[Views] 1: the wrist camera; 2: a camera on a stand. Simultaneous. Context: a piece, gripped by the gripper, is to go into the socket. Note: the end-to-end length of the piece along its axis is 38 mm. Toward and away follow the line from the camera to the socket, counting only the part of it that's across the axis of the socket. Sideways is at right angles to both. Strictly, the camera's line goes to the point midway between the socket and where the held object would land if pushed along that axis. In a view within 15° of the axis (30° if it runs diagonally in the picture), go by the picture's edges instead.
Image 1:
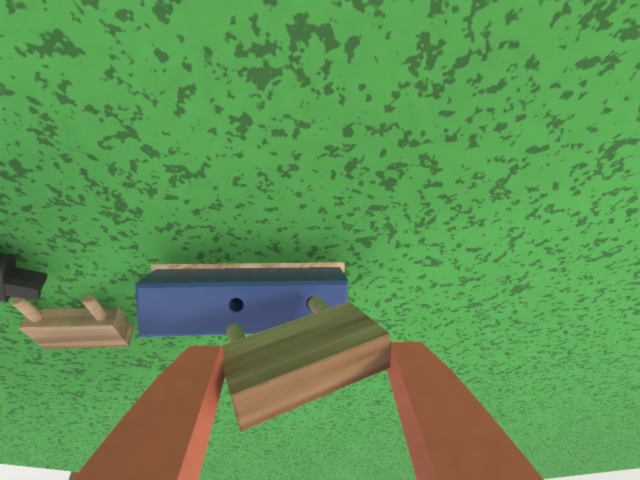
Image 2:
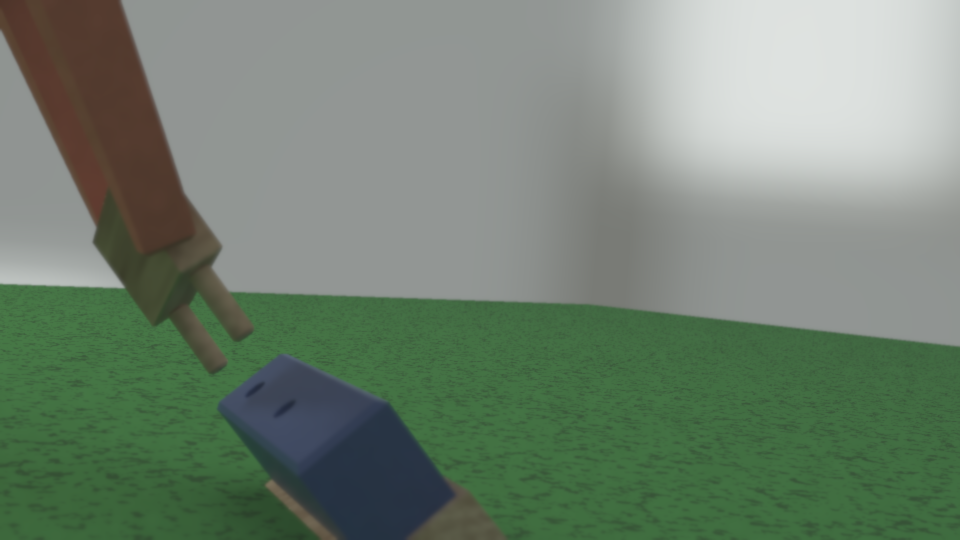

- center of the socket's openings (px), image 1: [275, 304]
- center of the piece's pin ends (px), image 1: [275, 315]
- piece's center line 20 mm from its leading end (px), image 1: [294, 343]
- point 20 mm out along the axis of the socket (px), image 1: [273, 326]
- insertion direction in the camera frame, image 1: [-0.09, -0.16, 0.98]
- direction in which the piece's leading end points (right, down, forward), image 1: [-0.38, -0.20, 0.90]
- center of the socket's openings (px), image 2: [268, 398]
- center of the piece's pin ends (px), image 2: [232, 353]
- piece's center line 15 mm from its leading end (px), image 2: [188, 292]
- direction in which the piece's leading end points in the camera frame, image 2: [0.59, 0.81, -0.03]
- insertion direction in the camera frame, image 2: [0.54, 0.80, 0.26]
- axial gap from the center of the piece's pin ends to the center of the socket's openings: 11.7 mm
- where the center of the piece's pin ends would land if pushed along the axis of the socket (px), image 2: [267, 399]
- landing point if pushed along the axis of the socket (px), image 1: [276, 303]
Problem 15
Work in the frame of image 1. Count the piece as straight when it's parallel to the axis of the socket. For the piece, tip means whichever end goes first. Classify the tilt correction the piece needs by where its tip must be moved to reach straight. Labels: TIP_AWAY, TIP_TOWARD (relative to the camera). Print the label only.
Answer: TIP_AWAY
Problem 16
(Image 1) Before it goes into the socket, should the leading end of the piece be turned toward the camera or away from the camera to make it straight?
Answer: away
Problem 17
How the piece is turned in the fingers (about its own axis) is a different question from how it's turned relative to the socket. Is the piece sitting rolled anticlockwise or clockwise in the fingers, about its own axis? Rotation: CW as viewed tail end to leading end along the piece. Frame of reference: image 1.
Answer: anticlockwise
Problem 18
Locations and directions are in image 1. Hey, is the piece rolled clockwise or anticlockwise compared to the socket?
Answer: anticlockwise
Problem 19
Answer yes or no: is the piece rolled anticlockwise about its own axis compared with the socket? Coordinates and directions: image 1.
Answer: yes
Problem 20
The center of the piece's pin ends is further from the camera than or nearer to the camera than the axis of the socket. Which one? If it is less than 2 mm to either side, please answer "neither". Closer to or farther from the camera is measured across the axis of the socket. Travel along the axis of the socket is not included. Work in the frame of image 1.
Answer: neither
